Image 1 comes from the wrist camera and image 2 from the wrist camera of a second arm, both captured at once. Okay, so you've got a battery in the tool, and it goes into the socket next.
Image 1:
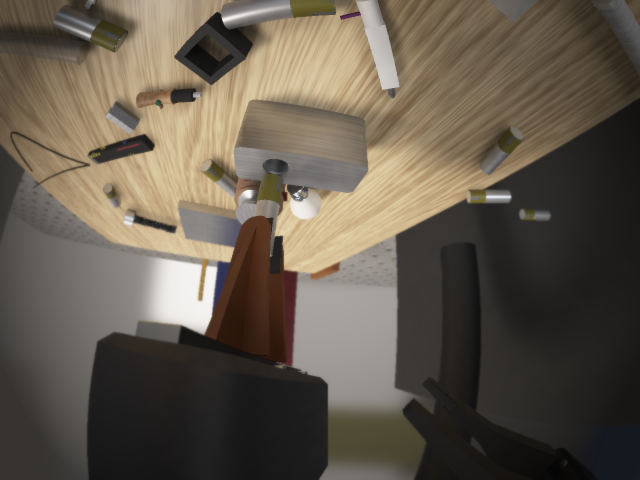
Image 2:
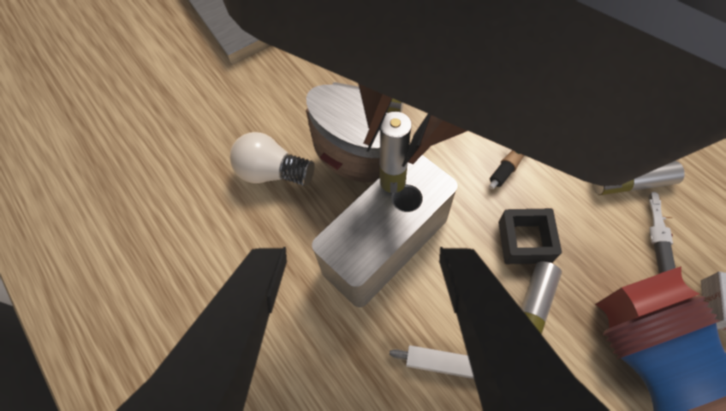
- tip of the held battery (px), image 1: [272, 179]
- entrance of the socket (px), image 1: [276, 166]
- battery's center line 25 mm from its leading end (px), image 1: [266, 214]
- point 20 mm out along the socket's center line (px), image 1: [271, 195]
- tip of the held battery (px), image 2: [392, 181]
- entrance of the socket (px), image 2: [407, 198]
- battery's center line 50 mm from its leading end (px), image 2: [395, 123]
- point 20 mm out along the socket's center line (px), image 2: [409, 179]
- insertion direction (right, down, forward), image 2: [0.04, 0.44, 0.90]
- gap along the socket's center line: 2 mm
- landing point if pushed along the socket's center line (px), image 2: [392, 183]
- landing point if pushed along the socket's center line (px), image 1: [273, 176]
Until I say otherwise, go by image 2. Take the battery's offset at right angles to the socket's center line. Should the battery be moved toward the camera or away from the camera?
toward the camera
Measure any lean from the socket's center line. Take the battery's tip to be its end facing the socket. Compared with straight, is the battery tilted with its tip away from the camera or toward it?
It's tilted with its tip toward the camera.
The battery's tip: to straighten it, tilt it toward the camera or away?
Away, by 2.1°.
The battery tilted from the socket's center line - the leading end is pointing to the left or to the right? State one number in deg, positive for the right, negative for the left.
0.0
